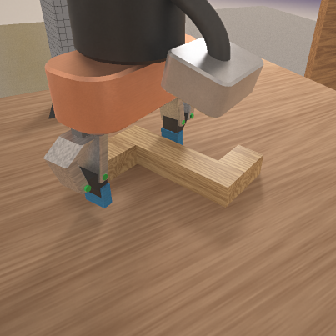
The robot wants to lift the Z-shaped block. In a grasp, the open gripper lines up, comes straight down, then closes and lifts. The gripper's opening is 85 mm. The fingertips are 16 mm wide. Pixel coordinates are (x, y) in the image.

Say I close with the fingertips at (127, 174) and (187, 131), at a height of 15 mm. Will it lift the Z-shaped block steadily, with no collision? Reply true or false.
true
